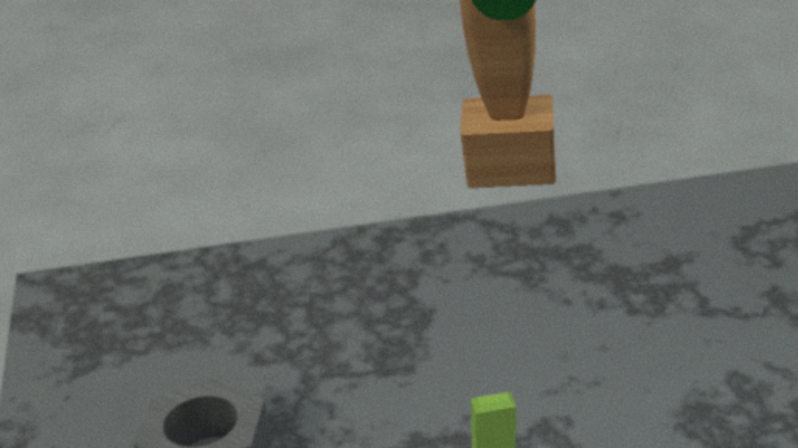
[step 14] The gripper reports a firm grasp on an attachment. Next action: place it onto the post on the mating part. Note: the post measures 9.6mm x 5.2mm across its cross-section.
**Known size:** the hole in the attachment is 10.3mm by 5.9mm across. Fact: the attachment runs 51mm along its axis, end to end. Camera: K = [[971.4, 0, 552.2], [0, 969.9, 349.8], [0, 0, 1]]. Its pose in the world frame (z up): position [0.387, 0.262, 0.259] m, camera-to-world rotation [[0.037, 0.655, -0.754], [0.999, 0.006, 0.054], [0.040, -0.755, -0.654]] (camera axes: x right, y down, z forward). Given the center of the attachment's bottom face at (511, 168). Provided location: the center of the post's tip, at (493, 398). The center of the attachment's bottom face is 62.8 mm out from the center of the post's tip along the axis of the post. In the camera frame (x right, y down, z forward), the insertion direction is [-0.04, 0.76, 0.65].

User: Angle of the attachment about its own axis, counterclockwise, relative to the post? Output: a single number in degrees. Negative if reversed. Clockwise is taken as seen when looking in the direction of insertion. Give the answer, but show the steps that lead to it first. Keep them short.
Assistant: Across its lower end, its midline runs from (468, 170) to (555, 166)
Matched to the post, that would run from (469, 176) to (553, 159)
So it's rolled about 15° clockwise
=> -15
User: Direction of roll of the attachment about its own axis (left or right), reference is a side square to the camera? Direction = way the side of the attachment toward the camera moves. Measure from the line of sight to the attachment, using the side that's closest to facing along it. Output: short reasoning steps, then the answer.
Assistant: Across its lower end, its midline runs from (468, 170) to (555, 166)
Square to the camera, that would run from (468, 171) to (555, 164)
So it's rolled about 3° left
=> Left
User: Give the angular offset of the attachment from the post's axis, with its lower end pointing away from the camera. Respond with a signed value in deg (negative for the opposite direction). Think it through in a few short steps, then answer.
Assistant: If it were straight, the attachment would be seen about 60° from end-on
It's seen about 55° from end-on
Its top leans 60 - 55 = 5° towards the camera, so its lower end points away from the camera
=> 5
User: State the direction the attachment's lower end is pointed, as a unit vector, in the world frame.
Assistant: [-0.08, 0.08, -0.99]
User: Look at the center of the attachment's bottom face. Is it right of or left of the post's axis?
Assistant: Right
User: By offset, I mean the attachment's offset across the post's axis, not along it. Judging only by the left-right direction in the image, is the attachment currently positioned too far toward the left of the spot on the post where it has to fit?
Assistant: No
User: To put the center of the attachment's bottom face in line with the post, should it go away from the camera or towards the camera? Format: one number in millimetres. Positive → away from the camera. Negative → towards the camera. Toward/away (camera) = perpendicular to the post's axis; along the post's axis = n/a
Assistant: 3.8
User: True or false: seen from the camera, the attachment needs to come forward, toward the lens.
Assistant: False
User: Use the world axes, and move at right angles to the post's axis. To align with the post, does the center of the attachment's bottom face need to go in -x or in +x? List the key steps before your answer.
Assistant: Move right ≈ -3.4 mm, along [0.00, 1.00, 0.00]
Move away from the camera ≈ 3.8 mm, along [-1.00, 0.00, 0.00]
x: -3.4 × 0.0 + 3.8 × -1.0 = -3.8 mm
=> -x
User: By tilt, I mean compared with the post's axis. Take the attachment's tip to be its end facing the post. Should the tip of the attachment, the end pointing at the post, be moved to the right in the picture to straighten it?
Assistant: No
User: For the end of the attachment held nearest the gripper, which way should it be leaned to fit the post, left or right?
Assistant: right
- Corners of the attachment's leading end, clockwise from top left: (469, 152), (554, 148), (556, 185), (466, 189)
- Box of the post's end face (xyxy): [477, 392, 509, 404]
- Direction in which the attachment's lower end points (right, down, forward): [0.04, 0.70, 0.71]
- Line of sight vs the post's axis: 46°
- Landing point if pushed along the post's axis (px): (508, 410)
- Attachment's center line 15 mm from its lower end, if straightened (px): (512, 93)
